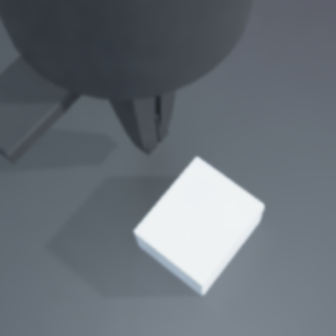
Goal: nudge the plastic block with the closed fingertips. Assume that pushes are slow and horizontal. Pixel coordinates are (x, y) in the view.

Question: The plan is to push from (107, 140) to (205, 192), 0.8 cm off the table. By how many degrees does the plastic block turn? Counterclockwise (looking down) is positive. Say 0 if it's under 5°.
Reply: -16

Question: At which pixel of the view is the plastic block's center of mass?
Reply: (199, 226)

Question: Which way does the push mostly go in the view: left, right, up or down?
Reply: right
